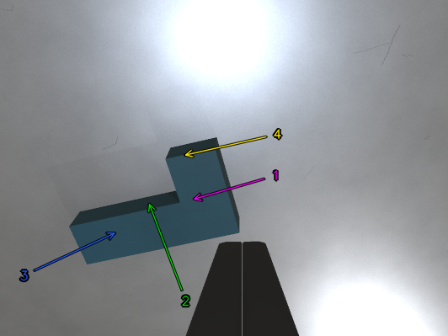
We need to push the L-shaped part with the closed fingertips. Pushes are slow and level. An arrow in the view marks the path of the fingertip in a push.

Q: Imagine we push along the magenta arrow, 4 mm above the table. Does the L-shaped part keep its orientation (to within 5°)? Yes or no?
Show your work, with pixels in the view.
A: The push goes from (264, 178) to (194, 199).
In the view, it goes mostly left.
The center of mass is at (166, 210).
The push's line passes through the center of mass.
Pushing left, through the center of mass, slides it with almost no turn.
Answer: Yes
